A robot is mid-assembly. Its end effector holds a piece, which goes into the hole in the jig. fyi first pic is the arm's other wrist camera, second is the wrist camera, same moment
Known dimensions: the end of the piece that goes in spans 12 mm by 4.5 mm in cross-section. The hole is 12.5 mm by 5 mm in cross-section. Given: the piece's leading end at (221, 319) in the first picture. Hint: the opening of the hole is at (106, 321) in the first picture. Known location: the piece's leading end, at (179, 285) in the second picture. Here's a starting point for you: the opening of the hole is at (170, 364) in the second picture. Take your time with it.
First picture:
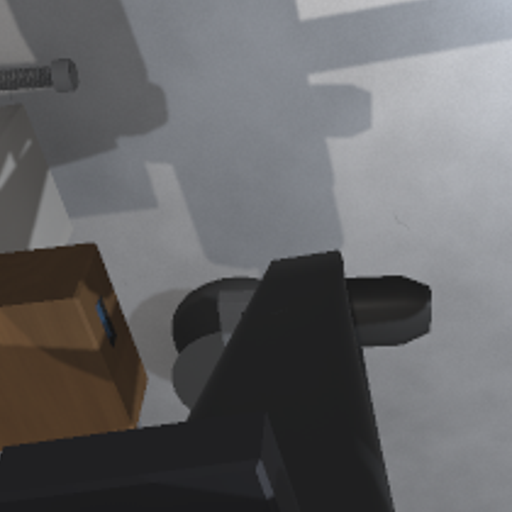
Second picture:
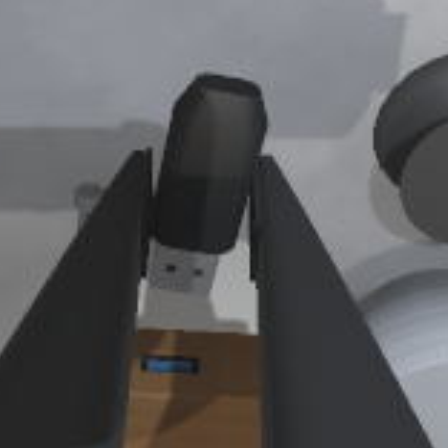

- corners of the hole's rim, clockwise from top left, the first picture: (100, 293), (117, 335), (112, 350), (95, 307)
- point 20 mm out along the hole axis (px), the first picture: (194, 311)
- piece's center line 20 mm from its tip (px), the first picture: (313, 315)
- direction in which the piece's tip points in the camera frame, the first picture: [-1.00, 0.05, -0.04]
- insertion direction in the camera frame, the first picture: [-0.99, 0.12, 0.06]
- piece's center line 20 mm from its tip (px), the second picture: (199, 204)
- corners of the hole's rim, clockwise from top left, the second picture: (141, 354), (198, 356), (199, 374), (140, 371)
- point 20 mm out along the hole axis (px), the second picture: (176, 295)
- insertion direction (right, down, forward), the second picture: [-0.10, 0.81, 0.58]
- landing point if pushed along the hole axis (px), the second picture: (170, 376)
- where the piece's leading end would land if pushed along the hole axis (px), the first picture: (103, 333)

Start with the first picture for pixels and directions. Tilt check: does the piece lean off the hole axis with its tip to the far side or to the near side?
near side

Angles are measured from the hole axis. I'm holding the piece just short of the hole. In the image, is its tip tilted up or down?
Up

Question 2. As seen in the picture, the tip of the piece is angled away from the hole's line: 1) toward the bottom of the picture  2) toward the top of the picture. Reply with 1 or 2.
2

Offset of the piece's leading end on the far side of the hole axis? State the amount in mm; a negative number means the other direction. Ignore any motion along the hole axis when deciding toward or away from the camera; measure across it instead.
-2.7

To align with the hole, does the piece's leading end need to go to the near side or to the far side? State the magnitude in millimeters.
far side, 2.7 mm

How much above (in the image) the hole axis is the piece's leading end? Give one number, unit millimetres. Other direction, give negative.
-2.4

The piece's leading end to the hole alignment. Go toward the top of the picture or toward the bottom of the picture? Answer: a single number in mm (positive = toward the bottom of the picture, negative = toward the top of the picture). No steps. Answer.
-2.4

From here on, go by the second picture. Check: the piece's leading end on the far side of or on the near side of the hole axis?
near side
